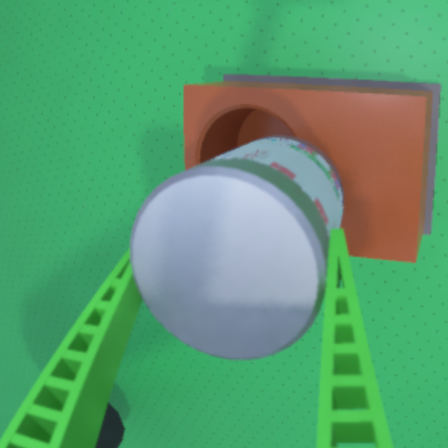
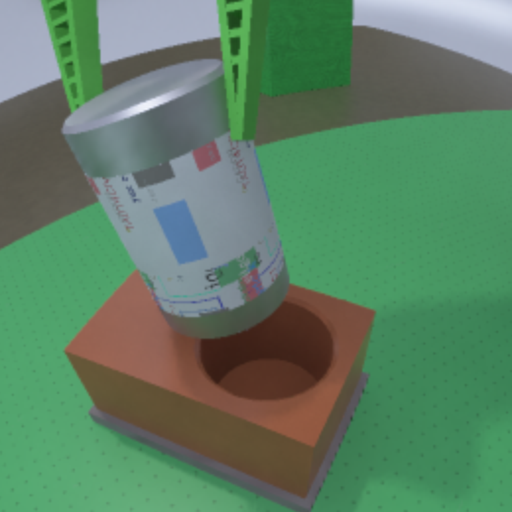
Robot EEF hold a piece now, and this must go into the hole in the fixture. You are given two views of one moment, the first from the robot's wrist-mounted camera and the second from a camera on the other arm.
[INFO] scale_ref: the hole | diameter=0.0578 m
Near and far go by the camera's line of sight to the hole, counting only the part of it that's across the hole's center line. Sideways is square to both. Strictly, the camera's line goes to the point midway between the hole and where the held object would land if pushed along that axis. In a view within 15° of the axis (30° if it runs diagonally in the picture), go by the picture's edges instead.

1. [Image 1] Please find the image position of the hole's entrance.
(247, 167)

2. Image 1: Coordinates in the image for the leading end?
(282, 196)

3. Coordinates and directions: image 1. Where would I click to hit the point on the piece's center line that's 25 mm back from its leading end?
(271, 210)

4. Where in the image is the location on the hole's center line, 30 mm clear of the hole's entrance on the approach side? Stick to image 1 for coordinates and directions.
(218, 181)

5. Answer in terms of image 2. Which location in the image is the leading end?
(225, 293)

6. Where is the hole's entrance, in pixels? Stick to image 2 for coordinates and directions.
(266, 341)

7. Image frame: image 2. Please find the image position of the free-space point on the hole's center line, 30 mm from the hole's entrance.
(264, 288)

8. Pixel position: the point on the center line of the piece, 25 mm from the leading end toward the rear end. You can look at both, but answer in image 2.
(208, 248)

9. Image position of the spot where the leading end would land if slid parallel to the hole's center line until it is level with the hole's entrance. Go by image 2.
(228, 312)

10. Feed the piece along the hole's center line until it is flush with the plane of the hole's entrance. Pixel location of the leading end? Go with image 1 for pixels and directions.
(291, 190)

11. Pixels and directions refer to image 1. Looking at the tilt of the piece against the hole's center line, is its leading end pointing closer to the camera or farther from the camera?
farther

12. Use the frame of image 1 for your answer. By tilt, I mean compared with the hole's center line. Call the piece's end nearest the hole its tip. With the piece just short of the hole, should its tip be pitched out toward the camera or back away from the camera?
Out toward the camera

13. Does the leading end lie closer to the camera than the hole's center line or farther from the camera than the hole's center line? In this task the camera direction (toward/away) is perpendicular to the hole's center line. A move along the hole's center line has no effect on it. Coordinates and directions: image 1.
closer
